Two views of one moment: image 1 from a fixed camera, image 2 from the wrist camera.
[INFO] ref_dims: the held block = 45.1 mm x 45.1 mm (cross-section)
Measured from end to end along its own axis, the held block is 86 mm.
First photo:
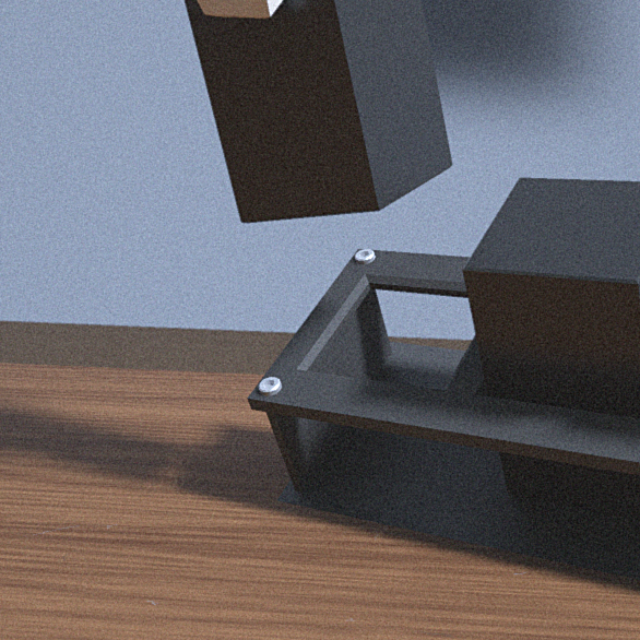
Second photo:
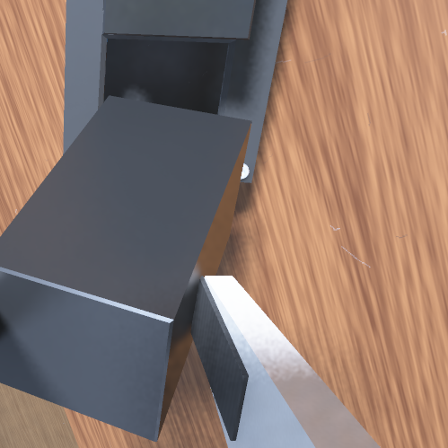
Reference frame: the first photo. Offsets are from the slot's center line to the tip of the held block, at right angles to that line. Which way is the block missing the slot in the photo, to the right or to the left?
It's missing it to the left.
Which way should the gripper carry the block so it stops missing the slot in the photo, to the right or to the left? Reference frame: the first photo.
It should carry it to the right.
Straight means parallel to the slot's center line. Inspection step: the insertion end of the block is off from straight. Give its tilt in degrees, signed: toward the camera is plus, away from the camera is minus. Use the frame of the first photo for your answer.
18°
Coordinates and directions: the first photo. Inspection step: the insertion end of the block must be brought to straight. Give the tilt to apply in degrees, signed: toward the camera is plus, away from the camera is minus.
-18°
